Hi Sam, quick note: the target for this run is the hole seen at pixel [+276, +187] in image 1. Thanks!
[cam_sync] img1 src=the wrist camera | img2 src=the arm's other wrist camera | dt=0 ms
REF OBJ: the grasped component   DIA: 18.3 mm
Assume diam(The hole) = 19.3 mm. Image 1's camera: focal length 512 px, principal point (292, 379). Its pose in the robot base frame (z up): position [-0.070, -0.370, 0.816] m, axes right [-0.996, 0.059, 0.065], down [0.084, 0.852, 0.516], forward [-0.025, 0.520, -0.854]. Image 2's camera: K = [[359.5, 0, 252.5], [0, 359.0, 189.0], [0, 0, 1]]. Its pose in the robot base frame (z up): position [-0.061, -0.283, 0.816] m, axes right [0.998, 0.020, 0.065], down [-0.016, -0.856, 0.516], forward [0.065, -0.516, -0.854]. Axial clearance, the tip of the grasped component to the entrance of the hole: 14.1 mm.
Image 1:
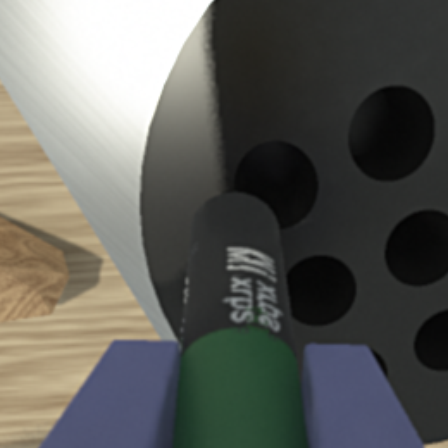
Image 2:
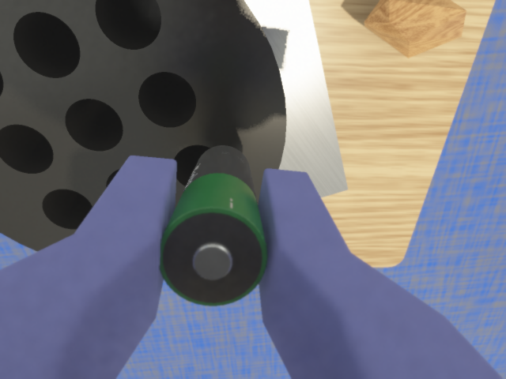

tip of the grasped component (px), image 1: (235, 233)
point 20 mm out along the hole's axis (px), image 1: (280, 207)
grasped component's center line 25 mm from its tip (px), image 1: (237, 308)
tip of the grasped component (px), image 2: (223, 171)
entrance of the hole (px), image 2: (198, 168)
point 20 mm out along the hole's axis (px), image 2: (194, 196)
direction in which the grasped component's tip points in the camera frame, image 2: [-0.05, -0.27, 0.96]
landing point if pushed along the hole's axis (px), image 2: (223, 154)
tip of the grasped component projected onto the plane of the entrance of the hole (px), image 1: (237, 216)
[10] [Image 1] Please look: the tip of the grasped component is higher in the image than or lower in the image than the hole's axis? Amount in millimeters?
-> 6 mm lower
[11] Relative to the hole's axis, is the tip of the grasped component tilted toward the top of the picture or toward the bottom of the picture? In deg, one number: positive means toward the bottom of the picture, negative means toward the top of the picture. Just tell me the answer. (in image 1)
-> -15
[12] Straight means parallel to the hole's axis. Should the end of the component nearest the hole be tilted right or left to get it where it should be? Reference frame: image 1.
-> right
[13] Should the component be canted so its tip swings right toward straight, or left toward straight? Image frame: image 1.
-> Right
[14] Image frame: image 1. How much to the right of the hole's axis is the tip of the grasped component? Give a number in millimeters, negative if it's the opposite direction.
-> -9
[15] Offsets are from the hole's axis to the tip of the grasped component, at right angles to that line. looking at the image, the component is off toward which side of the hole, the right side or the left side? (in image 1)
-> the left side
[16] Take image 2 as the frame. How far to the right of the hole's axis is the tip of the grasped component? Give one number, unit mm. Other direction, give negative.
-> 9
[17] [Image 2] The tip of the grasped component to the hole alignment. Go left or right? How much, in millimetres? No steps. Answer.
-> 9 mm left
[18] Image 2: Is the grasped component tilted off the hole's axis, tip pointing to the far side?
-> yes
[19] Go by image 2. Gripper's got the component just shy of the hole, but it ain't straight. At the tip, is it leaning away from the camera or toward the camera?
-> Away
